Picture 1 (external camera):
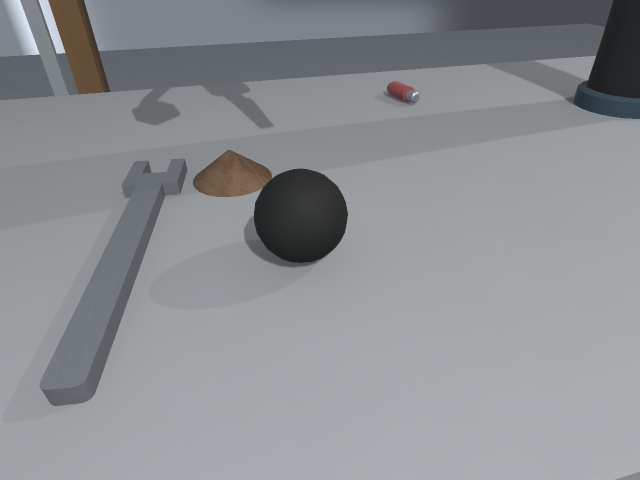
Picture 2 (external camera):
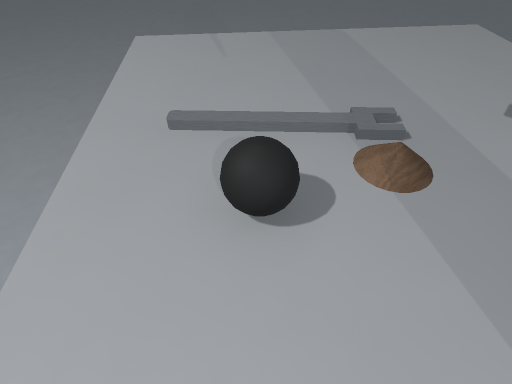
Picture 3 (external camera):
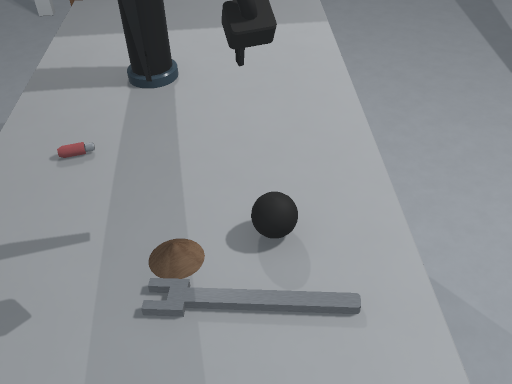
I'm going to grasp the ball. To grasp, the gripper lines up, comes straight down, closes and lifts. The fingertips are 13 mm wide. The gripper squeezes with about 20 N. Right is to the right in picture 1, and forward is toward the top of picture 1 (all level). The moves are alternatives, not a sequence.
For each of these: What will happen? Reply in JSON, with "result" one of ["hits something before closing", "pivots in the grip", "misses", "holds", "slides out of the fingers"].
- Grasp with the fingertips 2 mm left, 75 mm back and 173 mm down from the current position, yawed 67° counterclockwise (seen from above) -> {"result": "holds"}
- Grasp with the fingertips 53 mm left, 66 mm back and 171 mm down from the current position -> {"result": "hits something before closing"}
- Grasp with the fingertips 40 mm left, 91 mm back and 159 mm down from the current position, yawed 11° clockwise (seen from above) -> {"result": "slides out of the fingers"}
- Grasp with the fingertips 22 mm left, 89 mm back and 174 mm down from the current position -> {"result": "holds"}
